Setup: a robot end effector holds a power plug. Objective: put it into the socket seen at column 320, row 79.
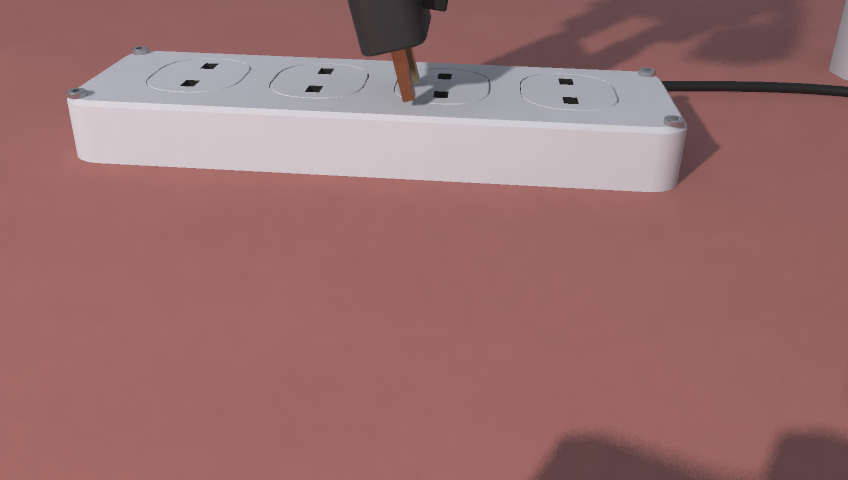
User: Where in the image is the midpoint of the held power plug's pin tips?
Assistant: (411, 90)
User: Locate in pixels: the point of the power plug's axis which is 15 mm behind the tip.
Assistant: (401, 48)
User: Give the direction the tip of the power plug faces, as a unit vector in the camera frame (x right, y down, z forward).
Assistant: [0.23, 0.88, 0.41]
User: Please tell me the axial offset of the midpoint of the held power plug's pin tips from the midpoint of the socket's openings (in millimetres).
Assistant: 2.2 mm
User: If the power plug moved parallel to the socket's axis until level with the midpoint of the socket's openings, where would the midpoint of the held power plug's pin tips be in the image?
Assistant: (411, 96)
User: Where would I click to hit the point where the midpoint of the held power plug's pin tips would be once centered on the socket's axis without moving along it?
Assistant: (319, 73)
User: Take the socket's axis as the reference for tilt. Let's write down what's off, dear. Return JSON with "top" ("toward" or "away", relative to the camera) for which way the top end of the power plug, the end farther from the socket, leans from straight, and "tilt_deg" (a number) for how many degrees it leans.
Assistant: {"top": "away", "tilt_deg": 4}
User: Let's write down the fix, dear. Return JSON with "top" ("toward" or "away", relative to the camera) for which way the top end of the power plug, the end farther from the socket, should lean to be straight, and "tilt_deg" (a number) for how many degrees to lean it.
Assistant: {"top": "toward", "tilt_deg": 4}
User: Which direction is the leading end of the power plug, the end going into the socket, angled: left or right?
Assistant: right
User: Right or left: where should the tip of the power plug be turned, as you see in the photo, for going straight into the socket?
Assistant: left
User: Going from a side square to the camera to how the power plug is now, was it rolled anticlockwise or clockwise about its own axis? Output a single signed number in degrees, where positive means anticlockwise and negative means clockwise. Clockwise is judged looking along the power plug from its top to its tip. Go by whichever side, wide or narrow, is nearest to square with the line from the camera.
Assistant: -7
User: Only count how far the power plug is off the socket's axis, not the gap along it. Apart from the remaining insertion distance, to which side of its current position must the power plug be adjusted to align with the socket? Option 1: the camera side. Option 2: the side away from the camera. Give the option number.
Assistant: 2
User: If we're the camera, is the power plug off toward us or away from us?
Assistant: toward us
